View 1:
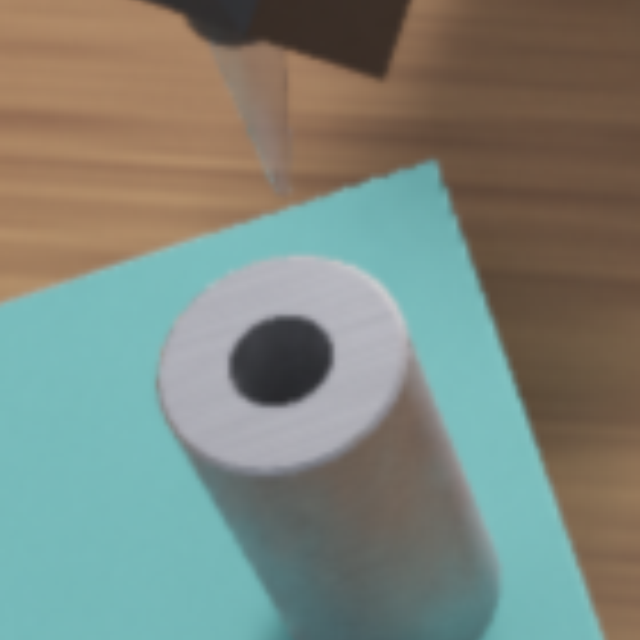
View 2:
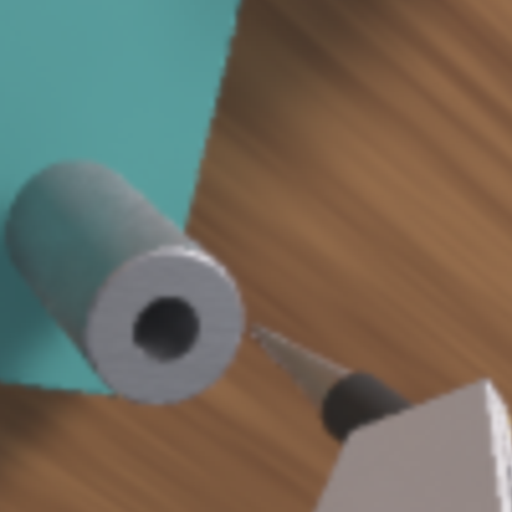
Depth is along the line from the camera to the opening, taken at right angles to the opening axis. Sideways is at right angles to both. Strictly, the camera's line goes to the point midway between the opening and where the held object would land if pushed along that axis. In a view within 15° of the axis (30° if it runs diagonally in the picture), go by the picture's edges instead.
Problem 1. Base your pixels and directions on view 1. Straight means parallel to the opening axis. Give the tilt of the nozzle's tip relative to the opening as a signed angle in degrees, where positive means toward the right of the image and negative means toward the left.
-6°
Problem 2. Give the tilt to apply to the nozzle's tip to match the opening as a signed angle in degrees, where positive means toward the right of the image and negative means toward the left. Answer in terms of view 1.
+6°
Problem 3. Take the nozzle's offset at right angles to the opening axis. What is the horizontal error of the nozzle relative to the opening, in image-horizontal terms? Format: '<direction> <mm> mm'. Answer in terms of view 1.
right 5 mm
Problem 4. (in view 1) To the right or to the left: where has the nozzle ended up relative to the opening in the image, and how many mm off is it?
To the right, 5 mm
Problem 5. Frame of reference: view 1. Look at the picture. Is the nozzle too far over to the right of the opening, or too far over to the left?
right
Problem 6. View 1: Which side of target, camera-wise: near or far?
Far.
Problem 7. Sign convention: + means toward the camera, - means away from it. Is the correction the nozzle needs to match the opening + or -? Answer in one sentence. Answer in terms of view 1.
The correction is +.
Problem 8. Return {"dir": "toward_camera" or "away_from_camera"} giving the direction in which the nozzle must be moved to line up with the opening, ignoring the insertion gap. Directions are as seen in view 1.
{"dir": "toward_camera"}
